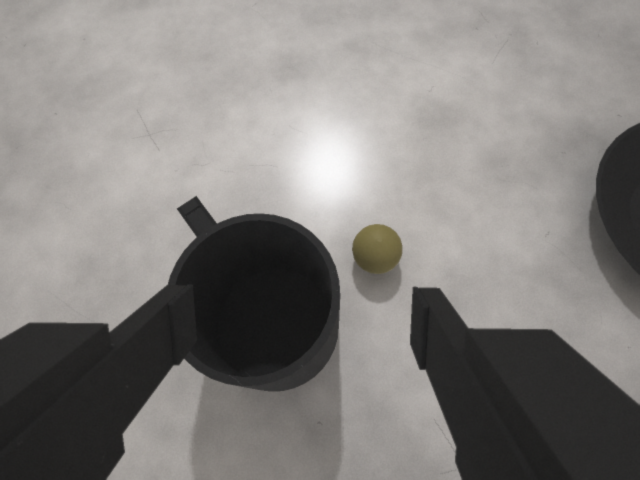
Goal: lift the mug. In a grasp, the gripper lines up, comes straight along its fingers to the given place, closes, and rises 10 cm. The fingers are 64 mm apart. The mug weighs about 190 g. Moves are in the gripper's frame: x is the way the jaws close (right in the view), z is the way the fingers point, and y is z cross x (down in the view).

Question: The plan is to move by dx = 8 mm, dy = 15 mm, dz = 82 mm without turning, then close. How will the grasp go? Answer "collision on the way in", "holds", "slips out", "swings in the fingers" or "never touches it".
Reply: holds

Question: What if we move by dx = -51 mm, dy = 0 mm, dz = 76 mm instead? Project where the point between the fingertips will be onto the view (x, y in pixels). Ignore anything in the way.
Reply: (209, 249)

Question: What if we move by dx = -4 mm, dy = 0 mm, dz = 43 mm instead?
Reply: (301, 270)

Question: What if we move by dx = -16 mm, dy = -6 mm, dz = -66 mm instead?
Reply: (147, 469)

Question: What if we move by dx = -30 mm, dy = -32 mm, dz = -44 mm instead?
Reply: (105, 246)

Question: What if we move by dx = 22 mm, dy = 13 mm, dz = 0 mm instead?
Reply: (374, 353)

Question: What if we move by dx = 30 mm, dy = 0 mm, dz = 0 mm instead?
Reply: (405, 315)

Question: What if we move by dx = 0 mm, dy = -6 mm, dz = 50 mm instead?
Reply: (311, 251)

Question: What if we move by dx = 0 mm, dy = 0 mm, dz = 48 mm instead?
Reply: (311, 267)
